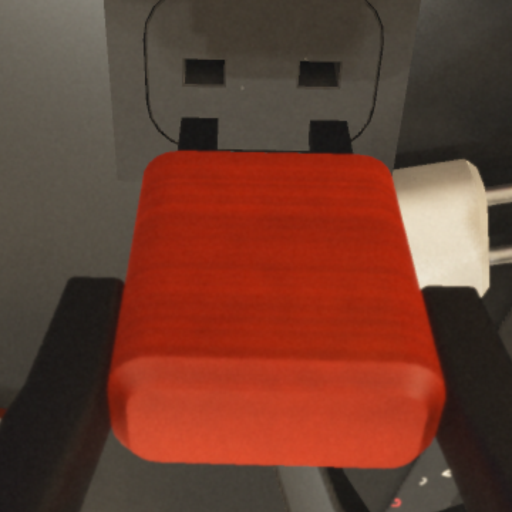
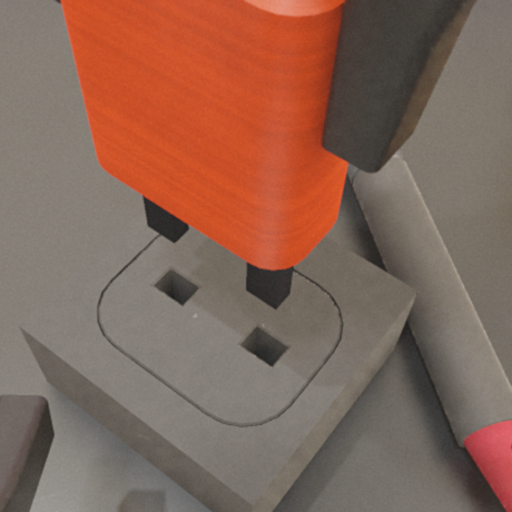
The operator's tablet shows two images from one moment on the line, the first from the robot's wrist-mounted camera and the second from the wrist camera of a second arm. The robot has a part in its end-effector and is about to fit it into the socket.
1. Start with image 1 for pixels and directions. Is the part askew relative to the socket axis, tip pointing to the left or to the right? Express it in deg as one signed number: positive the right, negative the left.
0.0
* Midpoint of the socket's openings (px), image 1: (261, 74)
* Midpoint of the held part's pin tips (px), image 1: (263, 127)
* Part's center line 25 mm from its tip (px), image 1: (266, 217)
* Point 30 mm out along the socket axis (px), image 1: (264, 163)
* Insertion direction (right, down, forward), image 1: [0.03, -0.59, 0.81]
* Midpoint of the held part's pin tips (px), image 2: (216, 260)
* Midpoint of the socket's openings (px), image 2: (219, 314)
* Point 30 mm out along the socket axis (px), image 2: (216, 218)
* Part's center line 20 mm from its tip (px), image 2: (214, 183)
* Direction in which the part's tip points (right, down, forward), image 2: [0.00, 0.51, 0.86]
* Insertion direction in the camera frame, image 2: [0.00, 0.51, 0.86]
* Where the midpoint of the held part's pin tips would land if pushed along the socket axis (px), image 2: (218, 315)
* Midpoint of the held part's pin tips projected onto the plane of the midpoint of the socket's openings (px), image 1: (261, 75)
